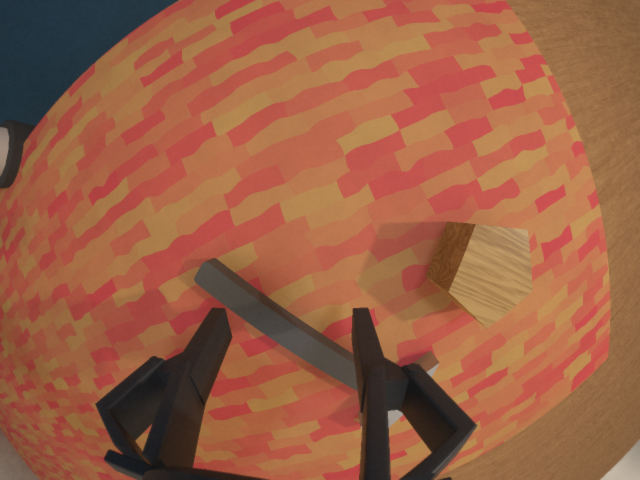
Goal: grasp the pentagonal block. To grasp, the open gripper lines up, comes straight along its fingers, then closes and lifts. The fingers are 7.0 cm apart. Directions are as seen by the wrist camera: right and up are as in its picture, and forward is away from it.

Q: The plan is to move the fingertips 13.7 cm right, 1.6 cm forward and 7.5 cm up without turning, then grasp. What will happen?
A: It slips out as the fingers close.
